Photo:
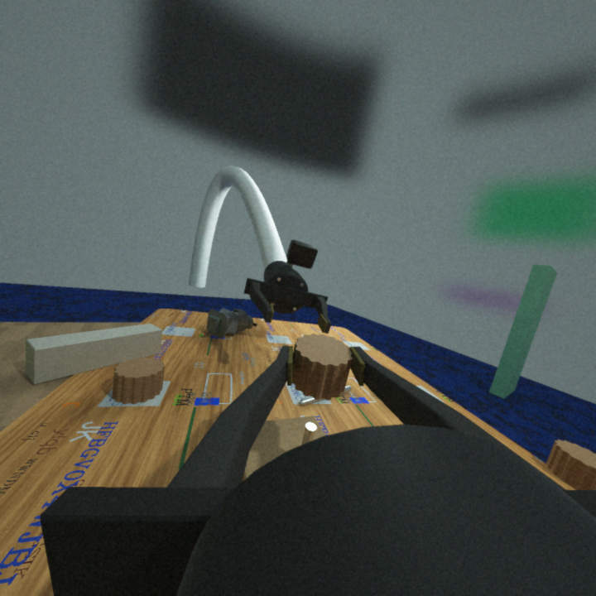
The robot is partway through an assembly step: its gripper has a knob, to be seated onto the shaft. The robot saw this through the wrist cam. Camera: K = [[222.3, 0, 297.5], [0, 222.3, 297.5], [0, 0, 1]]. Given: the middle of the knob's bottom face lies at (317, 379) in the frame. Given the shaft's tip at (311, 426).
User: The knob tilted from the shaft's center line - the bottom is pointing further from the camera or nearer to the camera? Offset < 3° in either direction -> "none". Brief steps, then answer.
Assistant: If it were straight, the knob would be seen about 63° from end-on
It's seen about 53° from end-on
Its rear end leans 63 - 53 = 10° nearer to the camera, so its bottom points further from the camera
Answer: further
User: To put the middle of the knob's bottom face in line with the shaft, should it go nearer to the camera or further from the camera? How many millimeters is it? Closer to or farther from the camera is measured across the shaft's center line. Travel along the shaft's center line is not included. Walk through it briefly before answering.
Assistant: Bottom at (317, 379), shaft at (311, 426)
Gap along the axis ≈ 28.6 mm
Pushed straight on, it lands at (308, 419)
Its miss has a component of 5.5 px further from the camera
Scale that way ≈ 1.06 px/mm
Offset = 5.5 / 1.06 = 5.2 mm
Answer: nearer, 5.2 mm
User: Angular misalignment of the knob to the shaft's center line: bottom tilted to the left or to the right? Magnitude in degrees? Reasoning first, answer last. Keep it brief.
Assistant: Bottom at (317, 379)
20 mm back along its center line: (322, 351)
If it were straight, that would be at (323, 349)
The difference has a component of 0.2 px to the left
At about 1.67 px/mm, that's 0.2 / 1.67 = 0.1 mm
Its rear end leans asin(0.1 / 20) = 0° that way
Answer: 0°
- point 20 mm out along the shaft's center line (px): (317, 397)
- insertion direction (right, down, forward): [-0.19, 0.97, 0.15]
